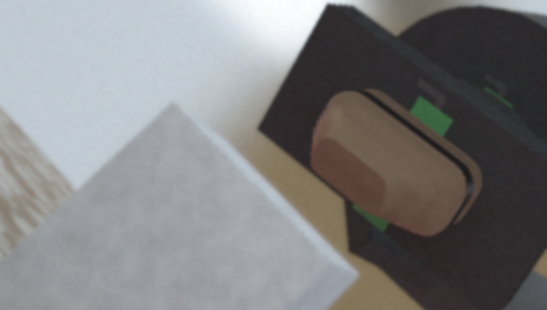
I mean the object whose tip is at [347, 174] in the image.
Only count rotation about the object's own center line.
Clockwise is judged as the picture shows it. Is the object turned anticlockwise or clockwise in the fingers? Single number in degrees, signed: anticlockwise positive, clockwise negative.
+24
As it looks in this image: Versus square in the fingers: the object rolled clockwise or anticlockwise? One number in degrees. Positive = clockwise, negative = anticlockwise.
-24
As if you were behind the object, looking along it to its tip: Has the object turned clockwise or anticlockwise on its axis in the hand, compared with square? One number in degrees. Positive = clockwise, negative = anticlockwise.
+24
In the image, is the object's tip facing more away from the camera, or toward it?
toward
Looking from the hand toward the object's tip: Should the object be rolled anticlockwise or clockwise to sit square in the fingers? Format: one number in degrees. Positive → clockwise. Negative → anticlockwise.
-24
